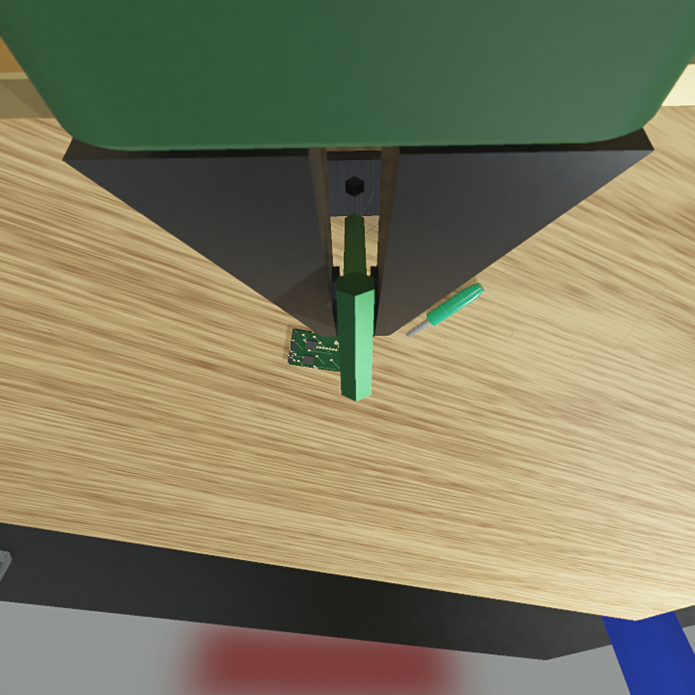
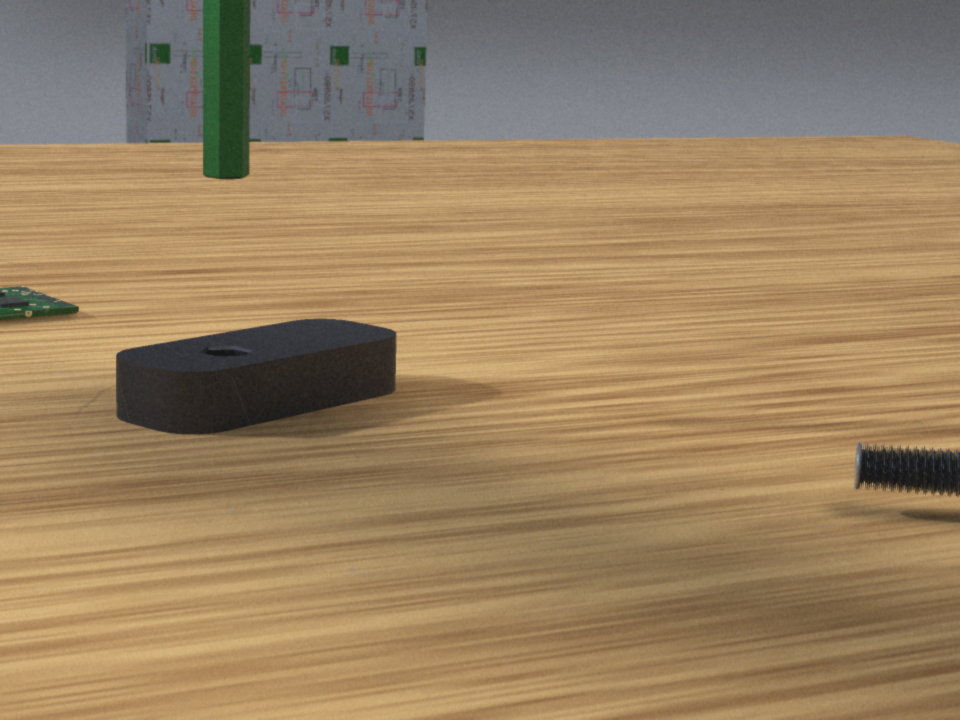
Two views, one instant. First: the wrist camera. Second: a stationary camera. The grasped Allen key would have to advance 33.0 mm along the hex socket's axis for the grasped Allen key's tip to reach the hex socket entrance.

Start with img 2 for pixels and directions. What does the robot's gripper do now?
It's lined up and straight, so push it straight in.
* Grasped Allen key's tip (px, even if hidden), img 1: (354,222)
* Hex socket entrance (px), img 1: (354,187)
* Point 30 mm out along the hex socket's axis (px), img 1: (354,218)
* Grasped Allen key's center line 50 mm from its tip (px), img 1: (355,300)
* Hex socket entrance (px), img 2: (226,351)
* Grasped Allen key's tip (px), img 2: (226,177)
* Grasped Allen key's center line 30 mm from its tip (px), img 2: (226,13)
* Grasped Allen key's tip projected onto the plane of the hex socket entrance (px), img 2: (225,351)
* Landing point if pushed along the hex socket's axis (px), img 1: (354,187)
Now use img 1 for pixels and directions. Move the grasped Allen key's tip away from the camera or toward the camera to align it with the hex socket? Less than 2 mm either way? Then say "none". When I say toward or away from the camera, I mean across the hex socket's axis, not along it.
none
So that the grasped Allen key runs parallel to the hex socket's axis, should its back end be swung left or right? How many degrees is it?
0°
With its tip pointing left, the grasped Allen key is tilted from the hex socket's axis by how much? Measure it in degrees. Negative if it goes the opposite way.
0
